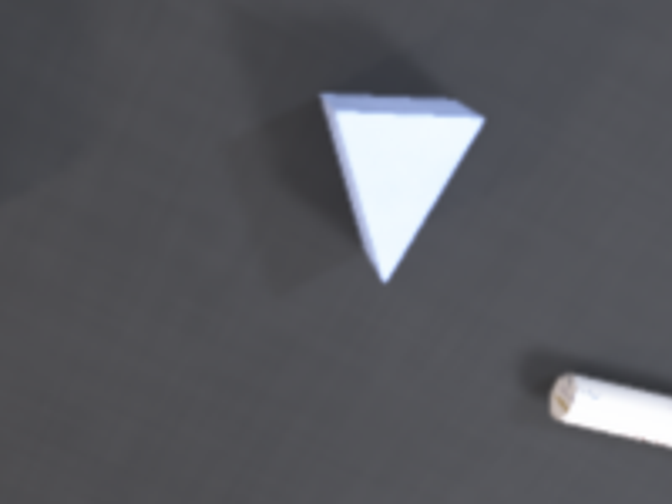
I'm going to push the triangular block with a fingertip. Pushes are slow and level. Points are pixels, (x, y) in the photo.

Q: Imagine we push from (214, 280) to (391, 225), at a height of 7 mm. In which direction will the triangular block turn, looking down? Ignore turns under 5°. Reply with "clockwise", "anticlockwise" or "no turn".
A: anticlockwise
